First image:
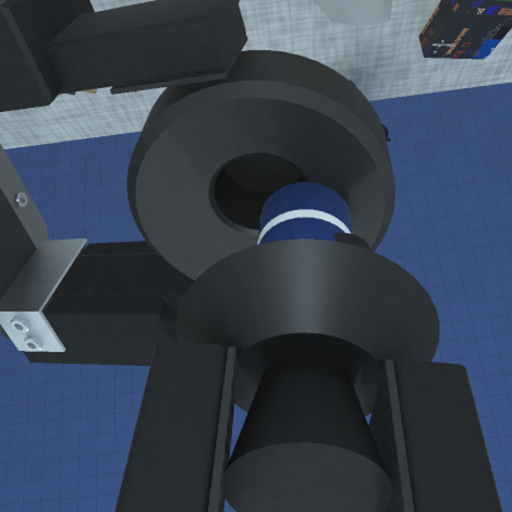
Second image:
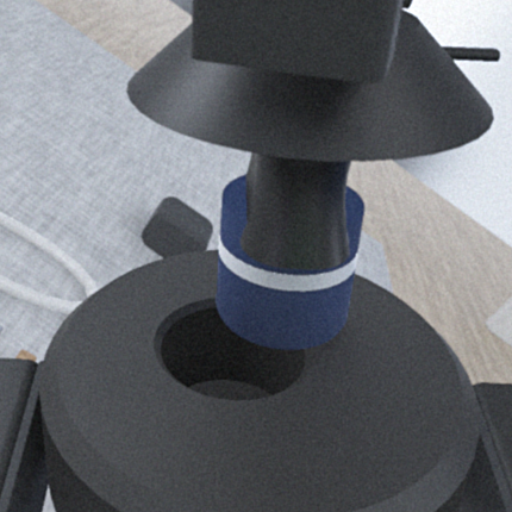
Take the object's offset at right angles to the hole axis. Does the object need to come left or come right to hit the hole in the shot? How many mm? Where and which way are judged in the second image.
Left, 6.2 mm
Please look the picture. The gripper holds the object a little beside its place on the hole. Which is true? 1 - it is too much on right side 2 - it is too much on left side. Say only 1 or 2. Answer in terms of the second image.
1
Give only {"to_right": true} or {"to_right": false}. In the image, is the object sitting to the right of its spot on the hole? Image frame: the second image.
{"to_right": true}
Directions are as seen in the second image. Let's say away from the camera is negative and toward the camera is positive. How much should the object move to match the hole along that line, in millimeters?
+8.8 mm
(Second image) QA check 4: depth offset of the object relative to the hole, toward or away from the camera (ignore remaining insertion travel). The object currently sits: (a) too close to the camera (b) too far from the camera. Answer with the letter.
b
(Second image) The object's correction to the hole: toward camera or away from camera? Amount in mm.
Toward camera, 8.8 mm.
